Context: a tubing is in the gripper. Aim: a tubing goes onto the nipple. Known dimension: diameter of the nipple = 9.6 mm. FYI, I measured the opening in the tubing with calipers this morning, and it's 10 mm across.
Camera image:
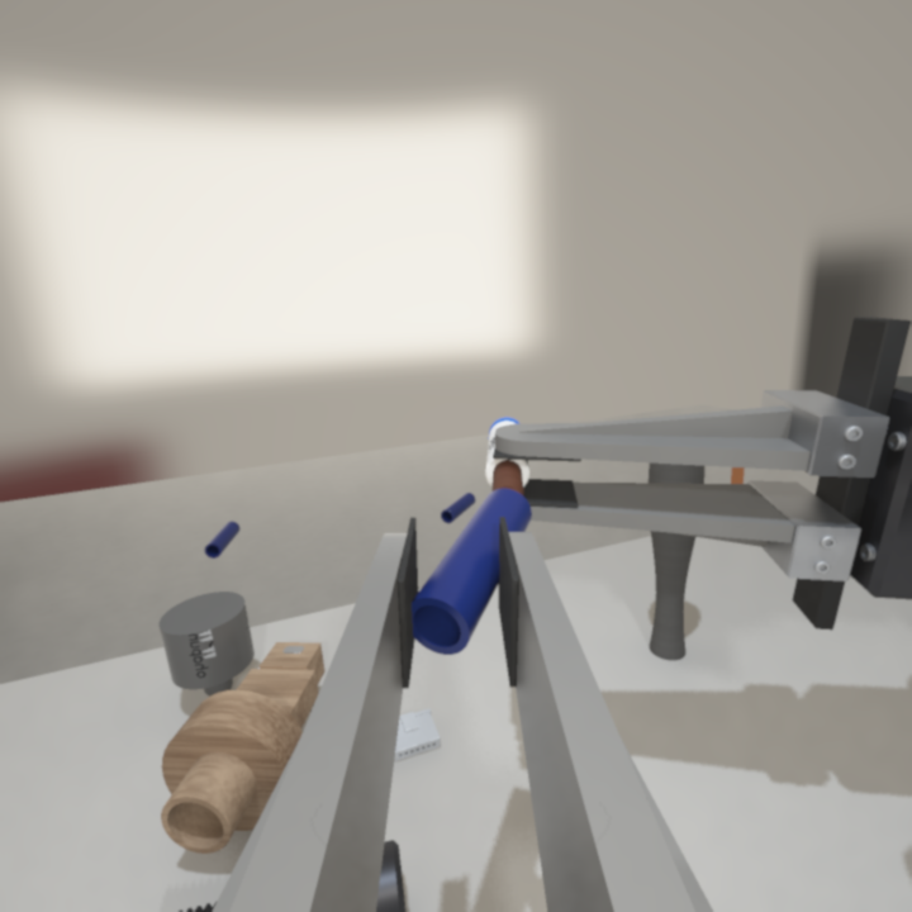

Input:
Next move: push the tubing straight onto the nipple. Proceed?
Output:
No. Swing the tubing's back end 17.0° to the right and 4.9° toward the viewer, pivoting on its leading end. Then slide it straight on.
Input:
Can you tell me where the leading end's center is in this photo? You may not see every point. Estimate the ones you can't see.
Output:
(507, 510)
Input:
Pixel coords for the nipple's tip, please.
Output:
(507, 497)
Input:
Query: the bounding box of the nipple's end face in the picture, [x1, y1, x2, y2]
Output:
[495, 485, 520, 509]
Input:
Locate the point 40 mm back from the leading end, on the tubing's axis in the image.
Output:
(453, 599)
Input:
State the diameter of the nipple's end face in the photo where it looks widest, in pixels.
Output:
26 px
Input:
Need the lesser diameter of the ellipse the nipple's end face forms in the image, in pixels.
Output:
24 px
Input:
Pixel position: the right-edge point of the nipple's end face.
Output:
(520, 497)
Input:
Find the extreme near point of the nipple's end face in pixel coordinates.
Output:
(507, 485)
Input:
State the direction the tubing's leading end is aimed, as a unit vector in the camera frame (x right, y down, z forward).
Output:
[0.37, -0.38, 0.85]
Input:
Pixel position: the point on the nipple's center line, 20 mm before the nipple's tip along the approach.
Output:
(508, 527)
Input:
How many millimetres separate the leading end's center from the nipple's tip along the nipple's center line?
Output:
9.5 mm
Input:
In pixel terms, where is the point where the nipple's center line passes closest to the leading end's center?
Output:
(508, 510)
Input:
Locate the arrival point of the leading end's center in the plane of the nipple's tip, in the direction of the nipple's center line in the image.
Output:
(507, 497)
